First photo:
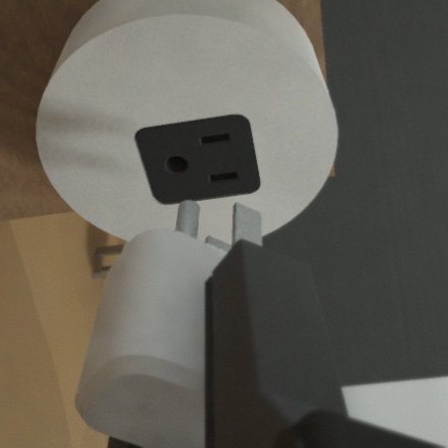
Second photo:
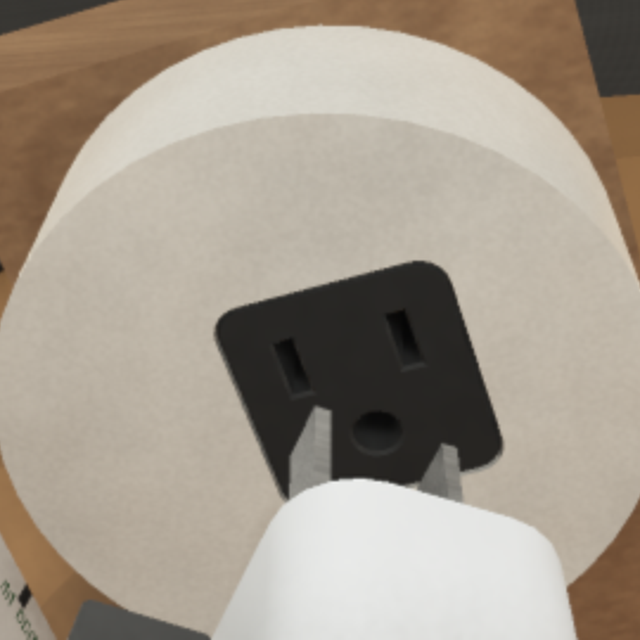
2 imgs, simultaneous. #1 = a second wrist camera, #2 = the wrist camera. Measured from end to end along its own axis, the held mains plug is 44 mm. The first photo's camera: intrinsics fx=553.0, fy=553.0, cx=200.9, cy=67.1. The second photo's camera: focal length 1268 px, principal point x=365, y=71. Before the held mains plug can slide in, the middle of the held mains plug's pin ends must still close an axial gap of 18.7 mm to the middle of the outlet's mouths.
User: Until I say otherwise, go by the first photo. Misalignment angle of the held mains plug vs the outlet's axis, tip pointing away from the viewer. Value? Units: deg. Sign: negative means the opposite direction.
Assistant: -1

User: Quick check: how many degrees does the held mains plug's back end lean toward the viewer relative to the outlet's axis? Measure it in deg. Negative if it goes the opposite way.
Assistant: -1

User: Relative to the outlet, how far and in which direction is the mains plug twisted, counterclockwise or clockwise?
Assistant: It's twisted 39° clockwise.

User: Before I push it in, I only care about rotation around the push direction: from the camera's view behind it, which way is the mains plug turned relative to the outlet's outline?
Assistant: Clockwise
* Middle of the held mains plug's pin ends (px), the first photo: x=212, y=216
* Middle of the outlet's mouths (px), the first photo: x=199, y=162
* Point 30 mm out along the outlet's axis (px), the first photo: x=198, y=258
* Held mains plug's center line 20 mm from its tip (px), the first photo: x=206, y=295
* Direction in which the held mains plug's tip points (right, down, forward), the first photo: [0.07, -0.54, 0.84]
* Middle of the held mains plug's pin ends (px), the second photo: x=353, y=486
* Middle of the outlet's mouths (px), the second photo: x=361, y=392
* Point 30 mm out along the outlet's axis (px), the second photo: x=361, y=603
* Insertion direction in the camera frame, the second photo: [0.00, -0.39, 0.92]
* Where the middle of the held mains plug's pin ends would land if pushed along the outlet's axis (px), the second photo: x=354, y=368
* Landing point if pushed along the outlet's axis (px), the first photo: x=211, y=160
